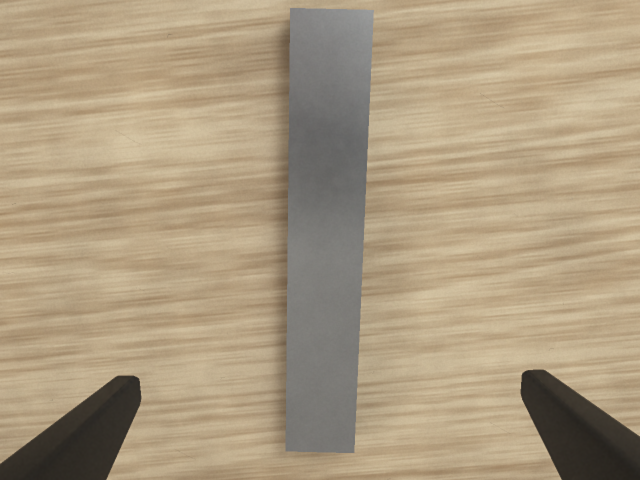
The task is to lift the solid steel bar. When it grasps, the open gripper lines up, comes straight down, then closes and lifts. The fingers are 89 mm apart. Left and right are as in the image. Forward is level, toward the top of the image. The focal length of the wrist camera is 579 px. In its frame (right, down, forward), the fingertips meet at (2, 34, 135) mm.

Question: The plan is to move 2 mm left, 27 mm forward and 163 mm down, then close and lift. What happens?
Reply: It swings in the fingers, since they grip too far from its center of mass.
